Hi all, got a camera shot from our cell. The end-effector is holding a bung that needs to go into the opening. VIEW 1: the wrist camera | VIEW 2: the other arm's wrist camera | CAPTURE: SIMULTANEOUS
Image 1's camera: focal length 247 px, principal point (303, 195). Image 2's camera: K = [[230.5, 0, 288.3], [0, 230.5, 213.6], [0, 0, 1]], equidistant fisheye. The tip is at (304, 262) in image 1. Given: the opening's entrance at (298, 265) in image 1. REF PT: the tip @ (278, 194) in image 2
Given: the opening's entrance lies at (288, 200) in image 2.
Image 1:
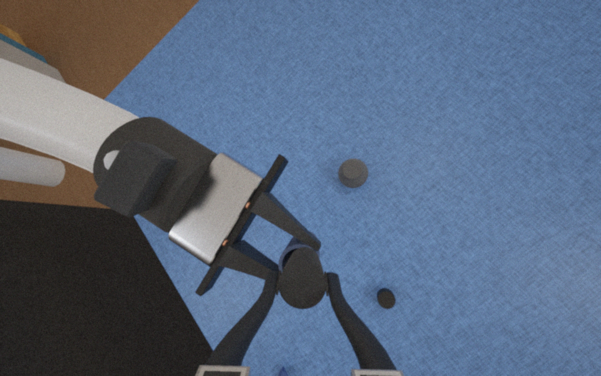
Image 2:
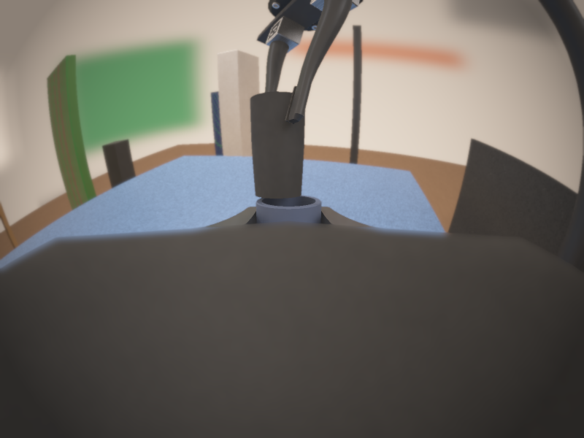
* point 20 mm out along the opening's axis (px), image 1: (296, 273)
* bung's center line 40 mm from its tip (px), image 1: (302, 281)
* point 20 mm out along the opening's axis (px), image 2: (288, 157)
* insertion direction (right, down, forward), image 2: [0.00, 0.97, 0.26]
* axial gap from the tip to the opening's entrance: 2.3 mm
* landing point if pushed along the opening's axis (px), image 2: (278, 199)
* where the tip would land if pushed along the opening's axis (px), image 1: (304, 261)

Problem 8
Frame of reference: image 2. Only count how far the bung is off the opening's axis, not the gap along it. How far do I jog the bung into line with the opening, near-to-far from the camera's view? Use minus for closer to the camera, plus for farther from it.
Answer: -2.1 mm

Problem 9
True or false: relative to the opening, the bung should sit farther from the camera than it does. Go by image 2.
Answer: False

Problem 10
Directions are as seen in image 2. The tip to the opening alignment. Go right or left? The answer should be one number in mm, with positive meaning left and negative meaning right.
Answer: -4.9

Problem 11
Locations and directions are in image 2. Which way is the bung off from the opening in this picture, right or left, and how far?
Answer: Left, 4.9 mm

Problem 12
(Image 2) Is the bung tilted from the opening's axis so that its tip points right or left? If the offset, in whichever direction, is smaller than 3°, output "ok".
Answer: ok

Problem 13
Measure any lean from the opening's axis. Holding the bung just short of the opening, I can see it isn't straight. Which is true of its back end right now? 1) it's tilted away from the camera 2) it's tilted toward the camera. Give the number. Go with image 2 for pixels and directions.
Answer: 1

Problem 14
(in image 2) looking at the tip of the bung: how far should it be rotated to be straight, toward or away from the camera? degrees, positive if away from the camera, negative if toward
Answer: +2°
